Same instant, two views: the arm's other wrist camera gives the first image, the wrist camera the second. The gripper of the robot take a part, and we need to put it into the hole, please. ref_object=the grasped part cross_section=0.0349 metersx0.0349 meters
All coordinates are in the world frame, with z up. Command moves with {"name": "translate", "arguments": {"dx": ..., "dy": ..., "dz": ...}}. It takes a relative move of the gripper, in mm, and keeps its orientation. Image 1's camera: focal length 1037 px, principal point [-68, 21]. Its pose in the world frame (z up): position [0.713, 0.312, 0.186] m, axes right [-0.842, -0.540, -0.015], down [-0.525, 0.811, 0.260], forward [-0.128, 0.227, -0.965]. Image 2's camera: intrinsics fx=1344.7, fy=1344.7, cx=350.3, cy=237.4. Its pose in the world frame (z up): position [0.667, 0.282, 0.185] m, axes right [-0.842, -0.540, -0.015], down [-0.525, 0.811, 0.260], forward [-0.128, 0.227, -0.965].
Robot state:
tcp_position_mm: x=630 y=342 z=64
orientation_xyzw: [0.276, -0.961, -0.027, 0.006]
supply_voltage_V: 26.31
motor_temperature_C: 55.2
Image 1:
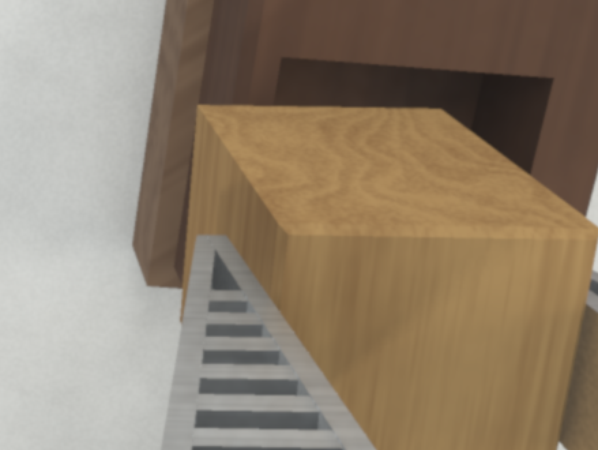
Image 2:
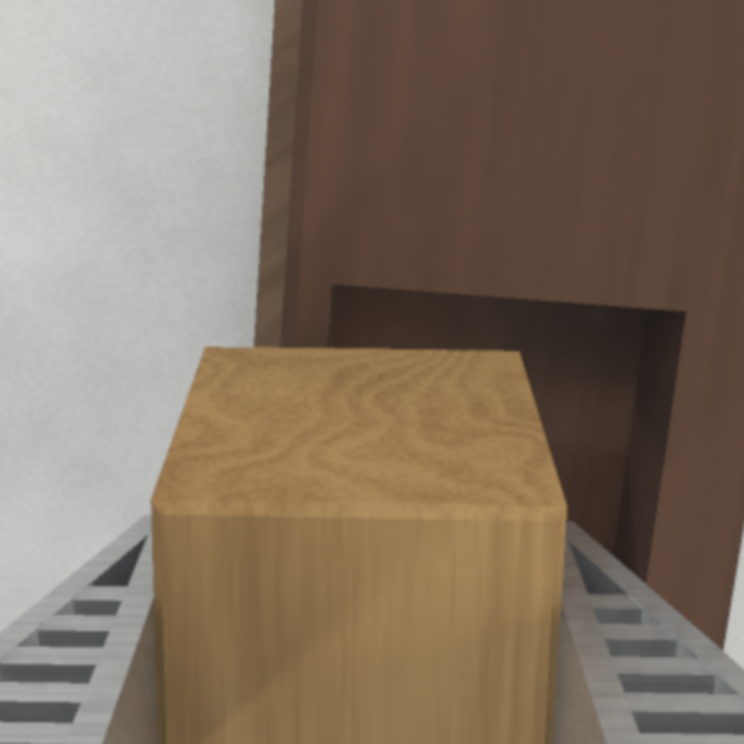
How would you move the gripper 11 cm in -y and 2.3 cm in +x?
{"name": "translate", "arguments": {"dx": 23, "dy": -110, "dz": 0}}
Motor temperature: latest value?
55.2 C
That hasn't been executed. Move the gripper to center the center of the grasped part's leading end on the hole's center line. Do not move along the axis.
{"name": "translate", "arguments": {"dx": -13, "dy": -9, "dz": 0}}
